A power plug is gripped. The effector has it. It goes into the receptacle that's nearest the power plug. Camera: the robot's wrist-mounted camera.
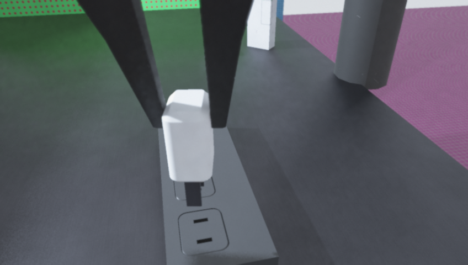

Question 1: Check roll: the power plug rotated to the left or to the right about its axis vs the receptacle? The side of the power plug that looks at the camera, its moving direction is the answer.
left
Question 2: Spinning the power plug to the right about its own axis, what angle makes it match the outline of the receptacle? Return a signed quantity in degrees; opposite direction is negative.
12
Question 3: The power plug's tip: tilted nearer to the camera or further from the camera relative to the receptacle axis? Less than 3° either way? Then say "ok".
ok
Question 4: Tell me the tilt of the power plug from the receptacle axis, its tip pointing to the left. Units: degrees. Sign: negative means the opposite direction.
0
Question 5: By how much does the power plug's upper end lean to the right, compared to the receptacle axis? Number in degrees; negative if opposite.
0
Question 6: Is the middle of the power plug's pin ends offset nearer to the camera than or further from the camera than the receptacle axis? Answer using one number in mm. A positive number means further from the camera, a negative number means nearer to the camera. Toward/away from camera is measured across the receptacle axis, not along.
-0.4
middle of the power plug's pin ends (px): [195, 195]
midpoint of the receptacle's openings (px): [202, 230]
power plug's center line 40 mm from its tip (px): [188, 115]
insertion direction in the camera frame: [0.01, 0.85, 0.52]
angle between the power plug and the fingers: 23°
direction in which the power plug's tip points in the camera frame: [0.01, 0.85, 0.52]
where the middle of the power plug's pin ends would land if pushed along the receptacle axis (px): [199, 231]
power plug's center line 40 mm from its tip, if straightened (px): [188, 115]
